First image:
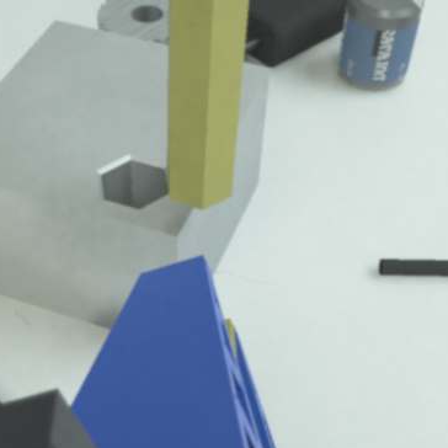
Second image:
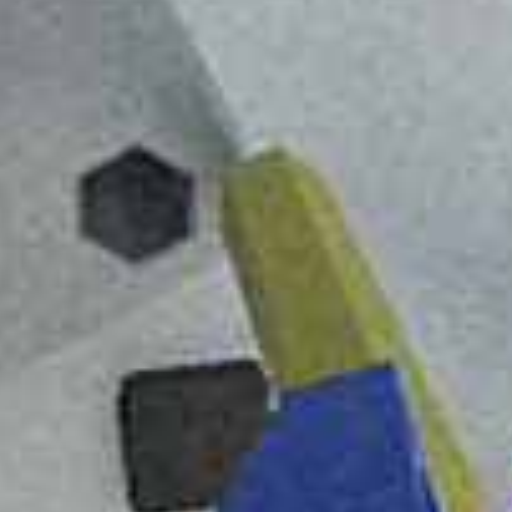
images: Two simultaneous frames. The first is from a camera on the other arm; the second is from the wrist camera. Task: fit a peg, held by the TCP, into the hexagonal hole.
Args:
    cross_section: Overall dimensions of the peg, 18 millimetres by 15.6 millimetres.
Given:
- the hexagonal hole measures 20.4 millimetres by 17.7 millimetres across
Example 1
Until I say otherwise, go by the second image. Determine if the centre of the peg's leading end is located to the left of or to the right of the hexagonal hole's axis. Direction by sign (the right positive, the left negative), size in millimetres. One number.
20.9
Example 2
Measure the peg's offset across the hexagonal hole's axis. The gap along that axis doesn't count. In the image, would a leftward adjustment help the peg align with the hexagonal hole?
Yes
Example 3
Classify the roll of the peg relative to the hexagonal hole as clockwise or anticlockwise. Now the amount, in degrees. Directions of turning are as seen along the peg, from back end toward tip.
clockwise, 4°
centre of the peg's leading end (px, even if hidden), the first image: (198, 187)
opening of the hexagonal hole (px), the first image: (134, 181)
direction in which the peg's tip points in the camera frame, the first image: [-0.01, 0.66, 0.75]
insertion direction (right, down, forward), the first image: [0.00, 0.65, 0.76]
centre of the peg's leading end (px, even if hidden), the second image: (270, 198)
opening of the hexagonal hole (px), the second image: (136, 209)
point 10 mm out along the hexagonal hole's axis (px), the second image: (141, 235)
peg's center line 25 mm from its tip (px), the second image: (298, 266)
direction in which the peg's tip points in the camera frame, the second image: [-0.20, -0.53, 0.82]
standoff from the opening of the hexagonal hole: 8.8 mm
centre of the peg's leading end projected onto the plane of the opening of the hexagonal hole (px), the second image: (262, 176)
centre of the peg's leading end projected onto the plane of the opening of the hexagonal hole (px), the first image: (197, 212)
